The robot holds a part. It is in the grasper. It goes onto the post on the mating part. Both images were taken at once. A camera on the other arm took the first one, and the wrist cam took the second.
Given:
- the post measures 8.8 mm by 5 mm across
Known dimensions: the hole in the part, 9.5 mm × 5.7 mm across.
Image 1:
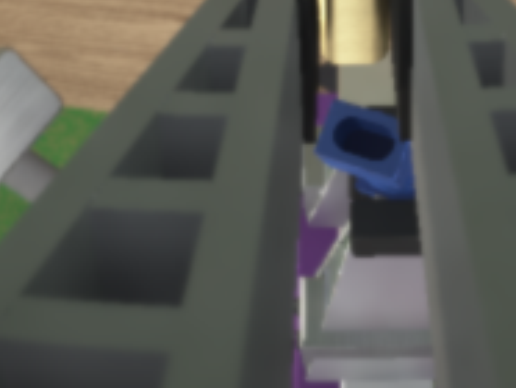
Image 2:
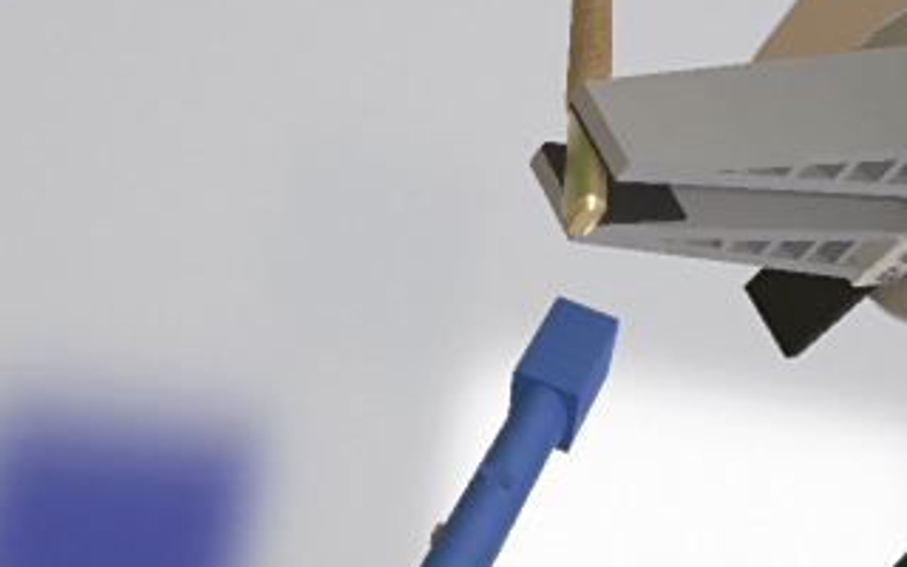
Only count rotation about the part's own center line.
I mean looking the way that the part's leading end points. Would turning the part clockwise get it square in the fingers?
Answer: Yes

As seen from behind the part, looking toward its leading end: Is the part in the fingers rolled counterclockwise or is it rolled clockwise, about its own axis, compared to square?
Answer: Counterclockwise

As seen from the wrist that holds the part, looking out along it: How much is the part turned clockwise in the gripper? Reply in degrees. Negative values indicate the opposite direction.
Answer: -23

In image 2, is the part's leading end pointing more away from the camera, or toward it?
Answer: Away

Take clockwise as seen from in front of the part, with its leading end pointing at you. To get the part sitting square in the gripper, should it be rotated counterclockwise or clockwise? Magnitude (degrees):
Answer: Counterclockwise, 23 deg
